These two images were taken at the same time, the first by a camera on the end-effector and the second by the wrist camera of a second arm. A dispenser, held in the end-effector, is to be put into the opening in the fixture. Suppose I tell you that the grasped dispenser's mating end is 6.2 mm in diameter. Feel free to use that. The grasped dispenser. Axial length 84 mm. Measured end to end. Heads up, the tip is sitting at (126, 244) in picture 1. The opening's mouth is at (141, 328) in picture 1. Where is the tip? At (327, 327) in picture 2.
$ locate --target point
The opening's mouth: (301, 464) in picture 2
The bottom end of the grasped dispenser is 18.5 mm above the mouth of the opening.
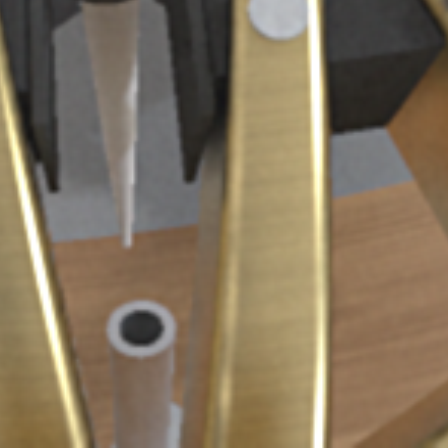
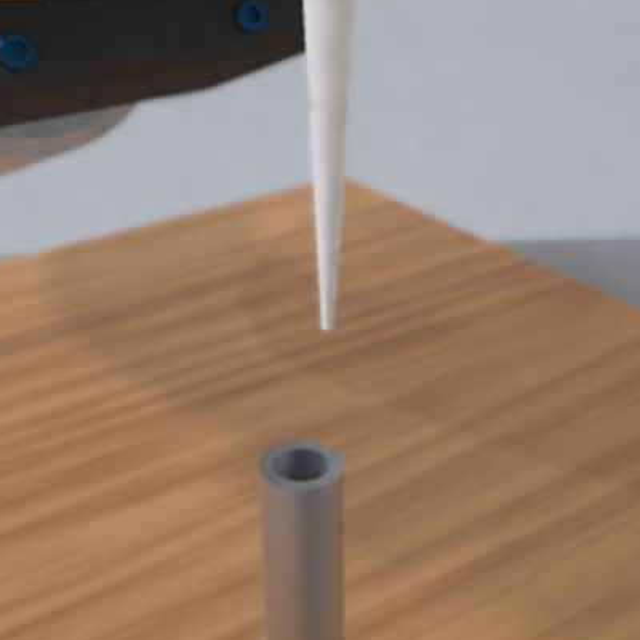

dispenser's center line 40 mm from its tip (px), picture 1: (112, 33)
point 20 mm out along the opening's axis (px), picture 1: (140, 257)
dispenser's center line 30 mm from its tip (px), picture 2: (328, 47)
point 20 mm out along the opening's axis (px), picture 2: (298, 306)
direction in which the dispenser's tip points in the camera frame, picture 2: [0.02, 0.93, 0.38]
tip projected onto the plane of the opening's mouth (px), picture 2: (329, 475)
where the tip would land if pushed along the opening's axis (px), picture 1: (128, 310)
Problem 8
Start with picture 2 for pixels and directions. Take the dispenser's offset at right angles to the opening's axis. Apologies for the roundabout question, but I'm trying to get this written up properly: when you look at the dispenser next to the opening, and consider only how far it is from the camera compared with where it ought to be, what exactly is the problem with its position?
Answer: It's too close to the camera
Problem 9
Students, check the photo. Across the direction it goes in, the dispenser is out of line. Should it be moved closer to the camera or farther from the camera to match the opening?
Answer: Farther
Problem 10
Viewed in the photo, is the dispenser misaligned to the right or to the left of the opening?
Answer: Right
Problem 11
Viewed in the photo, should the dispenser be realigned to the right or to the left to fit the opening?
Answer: Left
